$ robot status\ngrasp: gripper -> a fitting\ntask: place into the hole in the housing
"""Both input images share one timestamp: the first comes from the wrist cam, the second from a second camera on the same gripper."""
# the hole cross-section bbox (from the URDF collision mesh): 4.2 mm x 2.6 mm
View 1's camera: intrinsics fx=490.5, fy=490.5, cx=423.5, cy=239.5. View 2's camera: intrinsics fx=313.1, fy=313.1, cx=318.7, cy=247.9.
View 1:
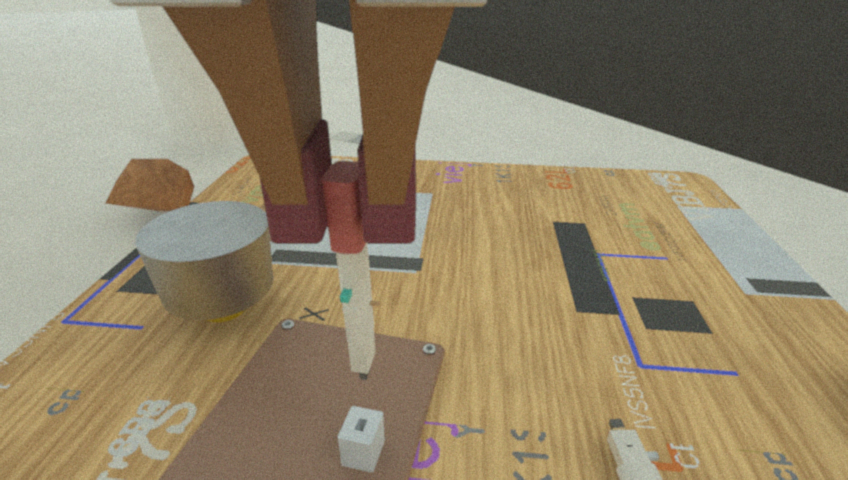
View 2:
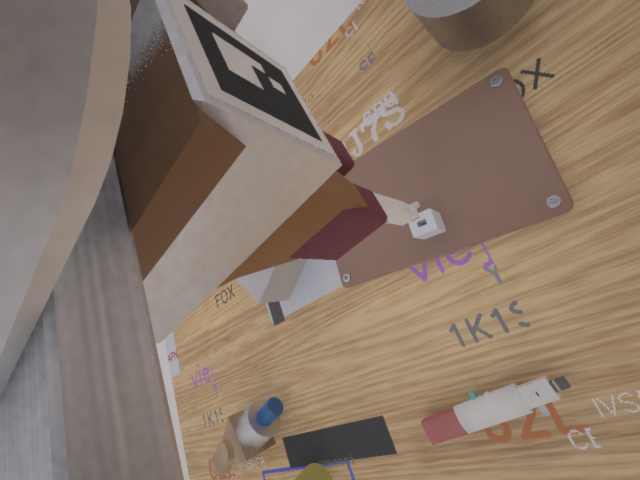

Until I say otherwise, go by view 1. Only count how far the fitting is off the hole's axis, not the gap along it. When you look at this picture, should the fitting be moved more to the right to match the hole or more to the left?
left
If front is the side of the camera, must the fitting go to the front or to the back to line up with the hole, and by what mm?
To the front, 2.6 mm.
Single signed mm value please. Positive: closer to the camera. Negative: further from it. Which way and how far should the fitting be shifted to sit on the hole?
2.6
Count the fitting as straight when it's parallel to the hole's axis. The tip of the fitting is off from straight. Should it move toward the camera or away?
toward
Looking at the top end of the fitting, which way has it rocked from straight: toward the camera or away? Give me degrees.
Toward the camera, 3°
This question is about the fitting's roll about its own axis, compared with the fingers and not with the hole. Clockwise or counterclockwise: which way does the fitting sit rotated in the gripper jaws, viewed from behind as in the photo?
Clockwise
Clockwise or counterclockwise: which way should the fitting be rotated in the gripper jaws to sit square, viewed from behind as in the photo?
Counterclockwise
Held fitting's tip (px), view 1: [365, 374]
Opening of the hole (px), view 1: [361, 424]
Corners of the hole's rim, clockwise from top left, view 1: [359, 417], [367, 419], [362, 431], [354, 429]
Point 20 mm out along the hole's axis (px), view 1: [356, 373]
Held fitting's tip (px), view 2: [414, 217]
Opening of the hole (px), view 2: [421, 223]
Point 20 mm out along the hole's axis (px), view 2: [403, 217]
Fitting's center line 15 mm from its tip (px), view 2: [396, 213]
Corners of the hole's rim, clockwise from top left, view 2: [416, 222], [425, 218], [427, 224], [418, 227]
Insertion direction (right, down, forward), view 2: [0.63, 0.05, 0.78]
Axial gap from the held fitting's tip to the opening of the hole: 16.6 mm
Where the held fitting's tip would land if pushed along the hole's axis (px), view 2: [429, 222]
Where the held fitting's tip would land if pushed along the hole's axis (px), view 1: [368, 416]
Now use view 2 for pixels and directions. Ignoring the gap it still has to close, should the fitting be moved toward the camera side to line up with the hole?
No
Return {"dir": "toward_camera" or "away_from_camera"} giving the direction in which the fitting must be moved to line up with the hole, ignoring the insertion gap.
{"dir": "away_from_camera"}
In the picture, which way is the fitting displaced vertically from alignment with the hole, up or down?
Up
